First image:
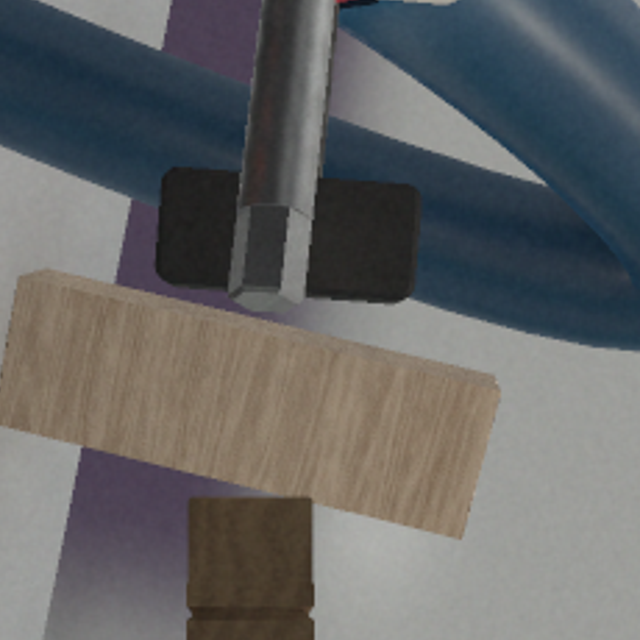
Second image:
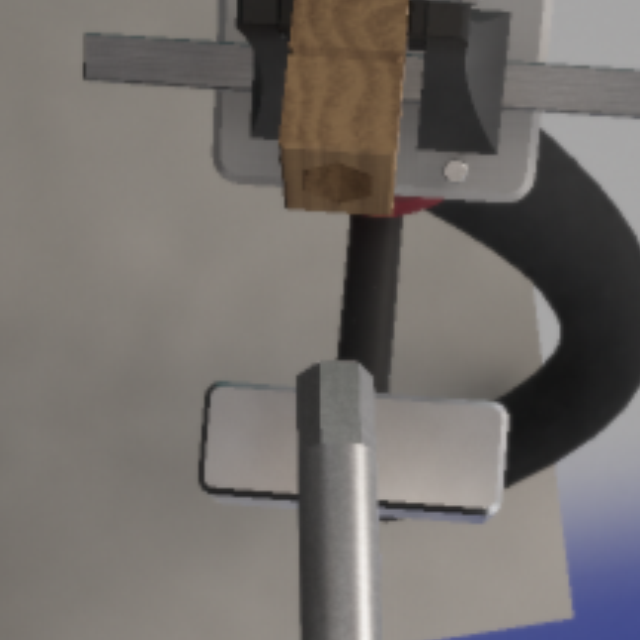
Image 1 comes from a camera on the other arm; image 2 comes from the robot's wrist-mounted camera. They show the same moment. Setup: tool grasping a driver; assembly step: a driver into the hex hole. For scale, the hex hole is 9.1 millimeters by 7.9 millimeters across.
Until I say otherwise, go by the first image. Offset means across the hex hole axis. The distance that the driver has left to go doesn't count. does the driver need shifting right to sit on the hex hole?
no
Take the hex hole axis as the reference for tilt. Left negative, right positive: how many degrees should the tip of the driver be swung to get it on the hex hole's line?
6°
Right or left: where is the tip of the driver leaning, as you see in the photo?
left
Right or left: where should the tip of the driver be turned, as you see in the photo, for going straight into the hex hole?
right
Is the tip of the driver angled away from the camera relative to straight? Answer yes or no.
no
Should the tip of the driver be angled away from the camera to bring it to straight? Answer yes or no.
yes
